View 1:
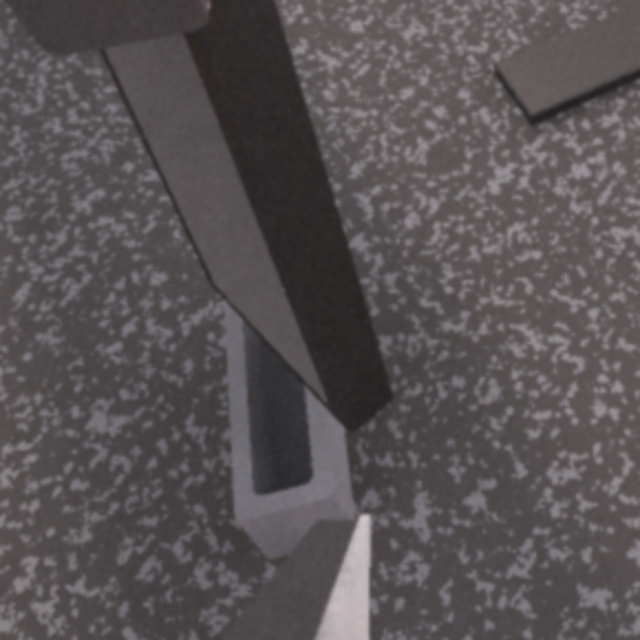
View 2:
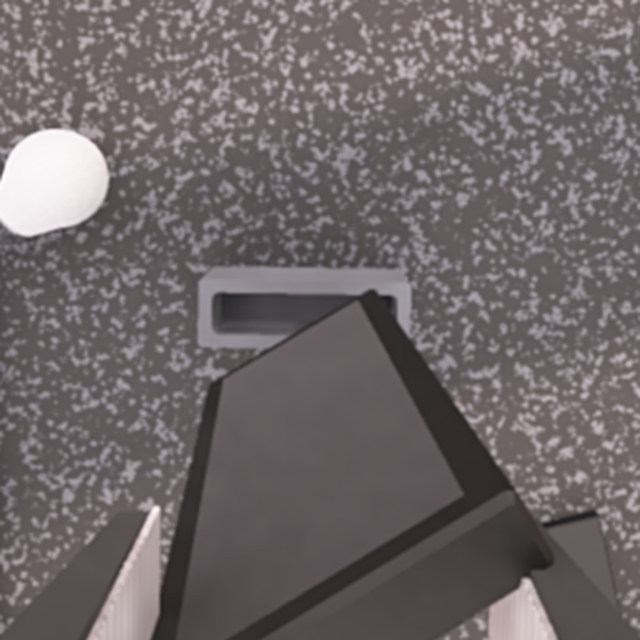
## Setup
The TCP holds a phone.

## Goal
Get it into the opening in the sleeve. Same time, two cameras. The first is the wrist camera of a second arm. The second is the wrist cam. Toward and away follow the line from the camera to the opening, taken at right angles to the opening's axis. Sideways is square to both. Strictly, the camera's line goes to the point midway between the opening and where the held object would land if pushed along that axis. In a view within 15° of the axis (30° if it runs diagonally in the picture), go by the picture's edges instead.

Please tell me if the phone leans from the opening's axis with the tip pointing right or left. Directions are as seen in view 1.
Left
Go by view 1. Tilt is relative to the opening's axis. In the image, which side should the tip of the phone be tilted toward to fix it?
Right
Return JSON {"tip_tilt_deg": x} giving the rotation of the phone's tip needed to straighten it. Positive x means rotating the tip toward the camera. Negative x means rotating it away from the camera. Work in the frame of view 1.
{"tip_tilt_deg": -4}
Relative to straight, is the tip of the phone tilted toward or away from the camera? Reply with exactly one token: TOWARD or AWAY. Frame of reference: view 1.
TOWARD
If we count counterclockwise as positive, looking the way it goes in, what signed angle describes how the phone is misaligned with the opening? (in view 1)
31°
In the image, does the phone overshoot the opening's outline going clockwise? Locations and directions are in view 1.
No.
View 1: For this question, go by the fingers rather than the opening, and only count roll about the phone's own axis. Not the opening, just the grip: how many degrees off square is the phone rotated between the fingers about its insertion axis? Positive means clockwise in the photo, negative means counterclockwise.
-31°
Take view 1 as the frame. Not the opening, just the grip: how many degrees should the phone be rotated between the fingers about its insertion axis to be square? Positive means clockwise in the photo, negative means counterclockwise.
31°
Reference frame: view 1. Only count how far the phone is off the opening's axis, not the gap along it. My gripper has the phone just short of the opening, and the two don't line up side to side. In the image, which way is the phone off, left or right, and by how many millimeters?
Right, 6.9 mm
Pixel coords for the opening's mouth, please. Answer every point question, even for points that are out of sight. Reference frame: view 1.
(274, 371)
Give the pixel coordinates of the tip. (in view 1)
(298, 339)
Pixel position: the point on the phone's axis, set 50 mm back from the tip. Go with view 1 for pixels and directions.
(231, 171)
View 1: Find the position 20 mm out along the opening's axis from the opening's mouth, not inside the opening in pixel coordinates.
(248, 324)
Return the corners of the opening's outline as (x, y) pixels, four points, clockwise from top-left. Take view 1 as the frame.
(239, 276), (292, 263), (314, 482), (253, 498)
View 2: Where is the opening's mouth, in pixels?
(304, 314)
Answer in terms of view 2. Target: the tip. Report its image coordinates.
(301, 352)
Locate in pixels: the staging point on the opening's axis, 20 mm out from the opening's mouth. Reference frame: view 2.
(301, 331)
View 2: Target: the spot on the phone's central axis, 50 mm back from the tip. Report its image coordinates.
(311, 420)
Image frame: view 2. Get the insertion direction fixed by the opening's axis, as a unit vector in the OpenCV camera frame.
[-0.02, -0.06, 1.00]
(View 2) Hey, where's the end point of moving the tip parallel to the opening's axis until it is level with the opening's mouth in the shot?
(302, 341)
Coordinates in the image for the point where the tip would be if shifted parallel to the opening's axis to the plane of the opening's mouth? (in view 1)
(310, 364)
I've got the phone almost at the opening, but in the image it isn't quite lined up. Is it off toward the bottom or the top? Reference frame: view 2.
bottom
